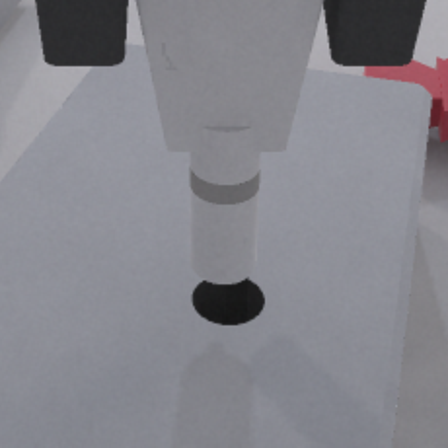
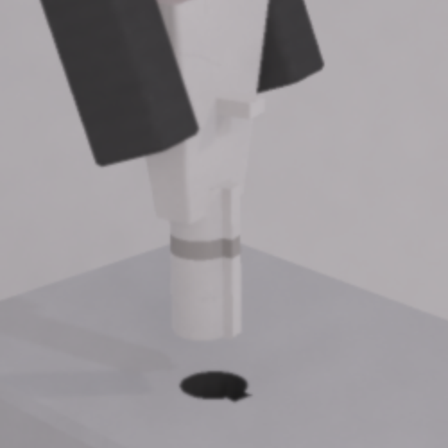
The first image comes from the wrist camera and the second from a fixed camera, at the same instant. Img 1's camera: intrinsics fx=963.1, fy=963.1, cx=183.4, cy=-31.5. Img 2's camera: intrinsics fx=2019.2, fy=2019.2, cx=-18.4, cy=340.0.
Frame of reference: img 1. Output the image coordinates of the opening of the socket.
[228, 299]
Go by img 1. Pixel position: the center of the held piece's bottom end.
[223, 262]
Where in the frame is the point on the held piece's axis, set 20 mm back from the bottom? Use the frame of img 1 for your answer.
[226, 101]
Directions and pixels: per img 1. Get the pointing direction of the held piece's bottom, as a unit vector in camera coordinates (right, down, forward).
[0.00, 0.92, 0.39]
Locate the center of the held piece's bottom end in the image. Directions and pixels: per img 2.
[202, 329]
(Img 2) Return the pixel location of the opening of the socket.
[213, 385]
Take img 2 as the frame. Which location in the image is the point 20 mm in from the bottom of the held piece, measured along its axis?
[199, 169]
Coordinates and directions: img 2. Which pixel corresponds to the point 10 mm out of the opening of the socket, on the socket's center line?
[212, 307]
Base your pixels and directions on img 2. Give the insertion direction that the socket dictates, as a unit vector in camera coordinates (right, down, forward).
[0.06, 0.92, 0.40]
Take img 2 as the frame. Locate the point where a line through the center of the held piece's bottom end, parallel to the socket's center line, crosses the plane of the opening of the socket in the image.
[203, 379]
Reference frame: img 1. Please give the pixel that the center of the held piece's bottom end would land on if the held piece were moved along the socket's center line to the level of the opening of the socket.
[222, 310]
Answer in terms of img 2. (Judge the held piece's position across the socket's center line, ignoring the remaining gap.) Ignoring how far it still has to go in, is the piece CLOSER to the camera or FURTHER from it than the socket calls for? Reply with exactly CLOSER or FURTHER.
FURTHER
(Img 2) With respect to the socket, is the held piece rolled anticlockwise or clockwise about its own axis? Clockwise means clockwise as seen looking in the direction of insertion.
Anticlockwise
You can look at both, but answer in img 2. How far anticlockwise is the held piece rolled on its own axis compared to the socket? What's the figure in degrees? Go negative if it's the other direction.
17
